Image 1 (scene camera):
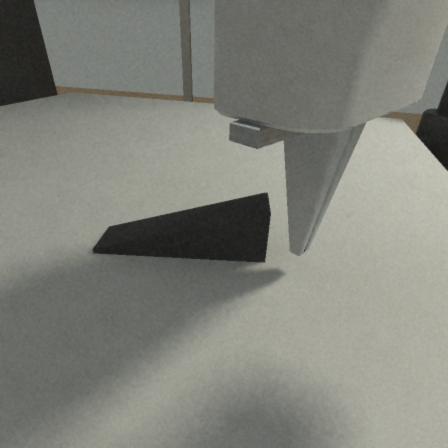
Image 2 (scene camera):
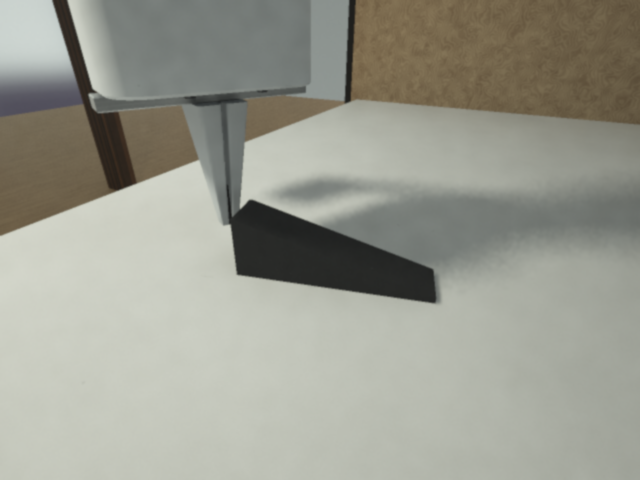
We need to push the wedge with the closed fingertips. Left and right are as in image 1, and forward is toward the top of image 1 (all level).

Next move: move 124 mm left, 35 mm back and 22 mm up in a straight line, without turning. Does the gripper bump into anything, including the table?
No
